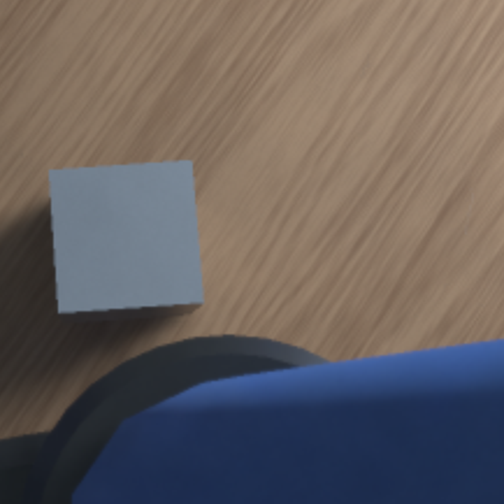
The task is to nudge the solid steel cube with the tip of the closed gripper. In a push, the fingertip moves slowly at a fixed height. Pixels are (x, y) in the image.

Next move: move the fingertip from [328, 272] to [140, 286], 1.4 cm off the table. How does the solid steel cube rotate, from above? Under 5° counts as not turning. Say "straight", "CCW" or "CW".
CW
